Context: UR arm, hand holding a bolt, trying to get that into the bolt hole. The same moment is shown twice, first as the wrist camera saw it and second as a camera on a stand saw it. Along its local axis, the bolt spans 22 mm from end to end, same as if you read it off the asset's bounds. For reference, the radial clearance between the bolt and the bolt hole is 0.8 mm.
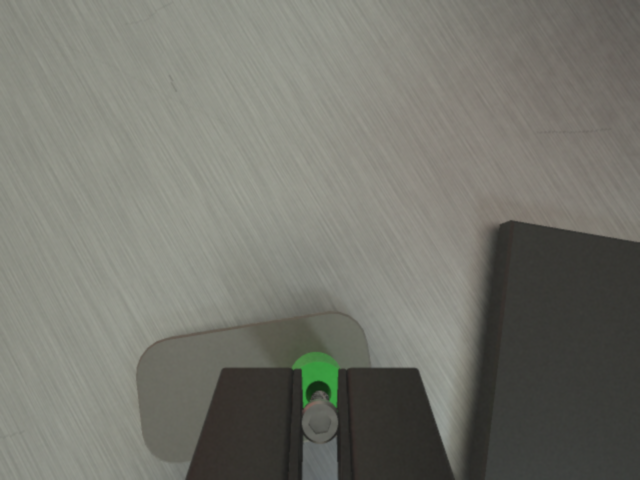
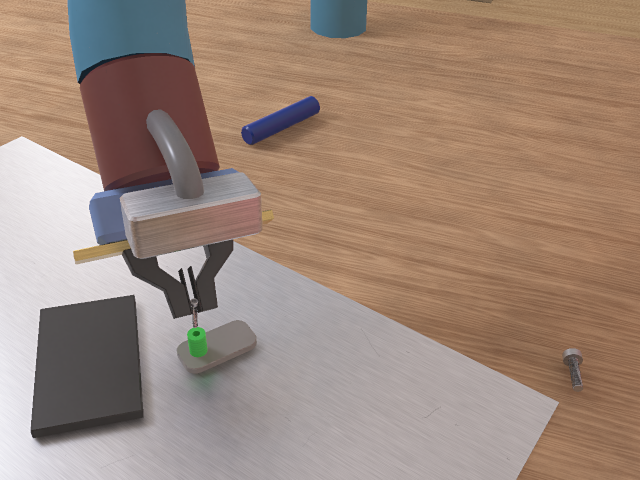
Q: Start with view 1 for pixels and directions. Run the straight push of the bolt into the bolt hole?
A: Not yet. Swing the bolt's back end 2.1° right and 5.8° toward the bottom of the picture, pivoting on its leading end. Then guide it straight in.
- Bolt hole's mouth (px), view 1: (318,394)
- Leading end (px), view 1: (320,400)
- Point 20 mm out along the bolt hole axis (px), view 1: (323,425)
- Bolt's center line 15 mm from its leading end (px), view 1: (320,413)
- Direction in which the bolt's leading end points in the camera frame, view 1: [0.00, 0.22, 0.98]
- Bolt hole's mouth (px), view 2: (196,333)
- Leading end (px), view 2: (195,326)
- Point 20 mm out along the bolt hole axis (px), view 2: (193,309)
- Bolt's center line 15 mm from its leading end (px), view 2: (194,309)
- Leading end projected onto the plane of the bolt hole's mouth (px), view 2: (196,334)
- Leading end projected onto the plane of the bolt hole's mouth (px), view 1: (318,391)
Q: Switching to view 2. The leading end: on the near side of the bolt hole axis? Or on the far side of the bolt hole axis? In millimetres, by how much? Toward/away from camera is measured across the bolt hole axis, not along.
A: 0.4 mm to the near side
